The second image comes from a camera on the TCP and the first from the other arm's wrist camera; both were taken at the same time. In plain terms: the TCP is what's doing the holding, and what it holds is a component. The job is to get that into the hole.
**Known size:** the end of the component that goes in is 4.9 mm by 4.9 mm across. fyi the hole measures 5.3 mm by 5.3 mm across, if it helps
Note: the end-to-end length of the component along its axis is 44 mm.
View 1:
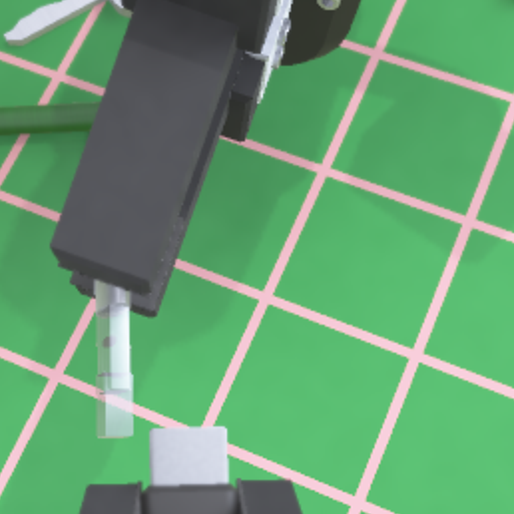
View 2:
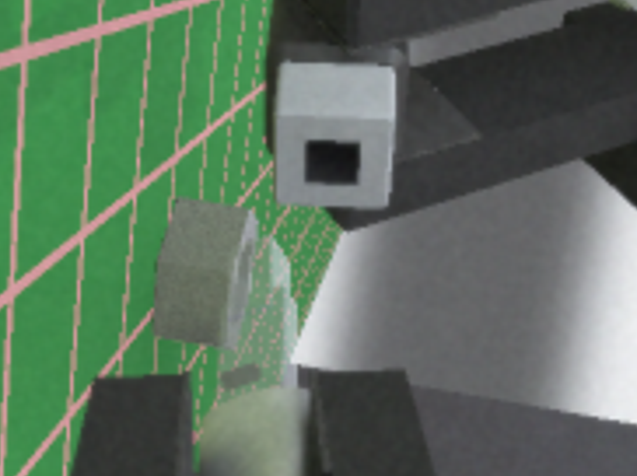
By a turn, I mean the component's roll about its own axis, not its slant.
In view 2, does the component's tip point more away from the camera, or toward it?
Away
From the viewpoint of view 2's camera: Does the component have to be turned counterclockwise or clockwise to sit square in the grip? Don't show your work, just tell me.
Clockwise
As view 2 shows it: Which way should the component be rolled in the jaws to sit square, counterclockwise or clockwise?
Clockwise
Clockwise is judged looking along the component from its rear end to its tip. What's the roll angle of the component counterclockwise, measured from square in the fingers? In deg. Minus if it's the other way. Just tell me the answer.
25
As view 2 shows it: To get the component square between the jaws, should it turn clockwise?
Yes
